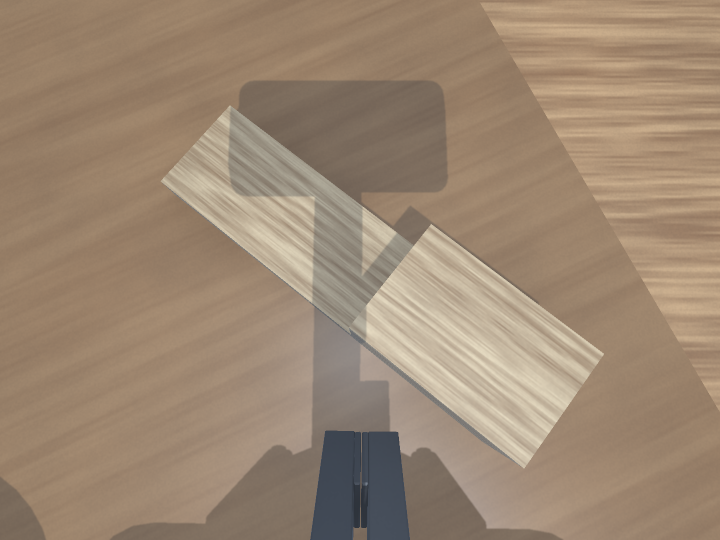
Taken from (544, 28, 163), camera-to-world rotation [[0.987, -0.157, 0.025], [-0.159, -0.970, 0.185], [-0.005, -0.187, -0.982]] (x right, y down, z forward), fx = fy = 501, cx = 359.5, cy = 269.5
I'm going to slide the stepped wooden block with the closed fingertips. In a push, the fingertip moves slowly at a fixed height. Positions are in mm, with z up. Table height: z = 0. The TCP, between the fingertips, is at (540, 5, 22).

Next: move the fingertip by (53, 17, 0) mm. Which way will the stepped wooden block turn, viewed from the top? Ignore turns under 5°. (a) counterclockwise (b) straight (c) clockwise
a

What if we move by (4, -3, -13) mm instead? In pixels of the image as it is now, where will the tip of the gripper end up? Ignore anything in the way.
(377, 455)

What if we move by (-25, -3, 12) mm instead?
(260, 492)

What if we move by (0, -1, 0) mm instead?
(361, 458)

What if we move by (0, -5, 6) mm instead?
(364, 478)
